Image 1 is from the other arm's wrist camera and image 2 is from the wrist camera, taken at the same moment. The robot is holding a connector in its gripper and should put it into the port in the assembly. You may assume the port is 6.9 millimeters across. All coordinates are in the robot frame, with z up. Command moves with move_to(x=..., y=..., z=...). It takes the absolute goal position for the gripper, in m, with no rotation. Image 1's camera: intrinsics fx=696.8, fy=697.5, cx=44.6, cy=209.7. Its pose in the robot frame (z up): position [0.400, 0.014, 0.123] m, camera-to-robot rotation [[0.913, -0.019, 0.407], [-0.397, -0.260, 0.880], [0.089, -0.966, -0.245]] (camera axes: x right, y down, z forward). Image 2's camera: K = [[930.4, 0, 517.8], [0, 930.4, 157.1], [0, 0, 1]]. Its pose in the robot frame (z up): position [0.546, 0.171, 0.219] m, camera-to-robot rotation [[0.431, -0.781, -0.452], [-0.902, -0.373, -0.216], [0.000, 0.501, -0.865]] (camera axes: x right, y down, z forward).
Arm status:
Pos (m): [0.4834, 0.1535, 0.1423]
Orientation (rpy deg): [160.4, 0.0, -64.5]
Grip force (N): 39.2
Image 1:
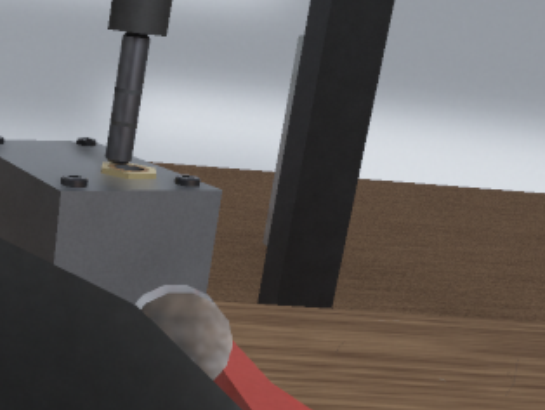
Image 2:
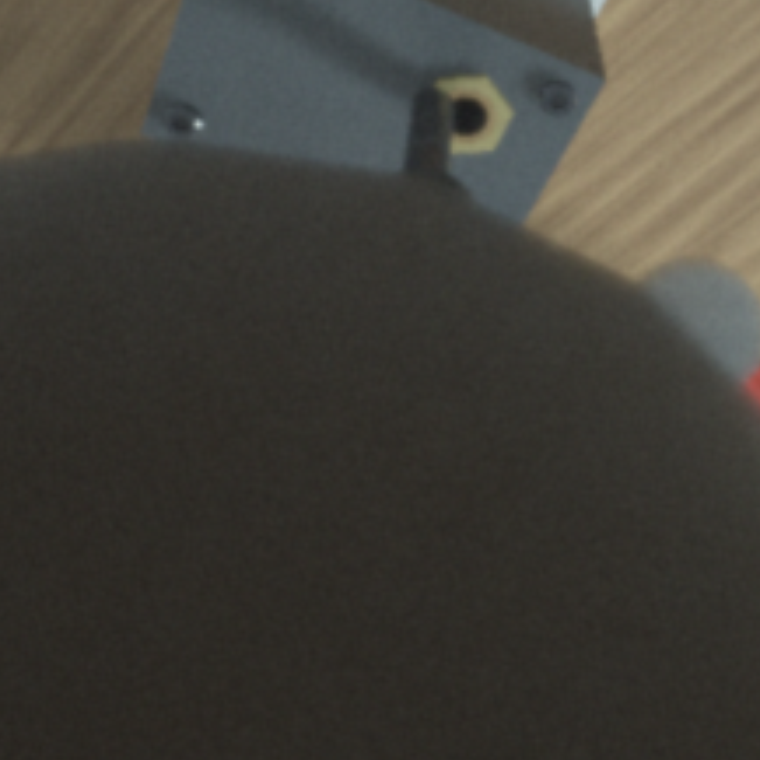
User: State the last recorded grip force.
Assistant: 39.2 N
